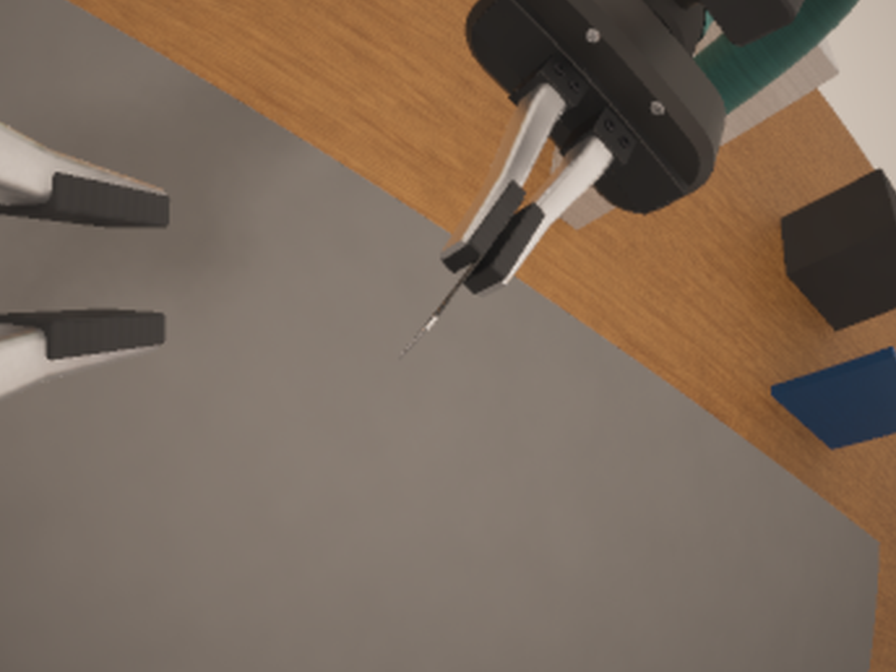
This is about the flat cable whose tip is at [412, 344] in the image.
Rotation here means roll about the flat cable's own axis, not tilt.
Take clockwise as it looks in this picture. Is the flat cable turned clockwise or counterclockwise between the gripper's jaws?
Counterclockwise
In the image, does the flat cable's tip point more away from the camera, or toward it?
Toward
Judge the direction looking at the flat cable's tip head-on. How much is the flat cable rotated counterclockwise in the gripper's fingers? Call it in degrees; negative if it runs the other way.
13
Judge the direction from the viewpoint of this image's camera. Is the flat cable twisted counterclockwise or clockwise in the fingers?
Counterclockwise
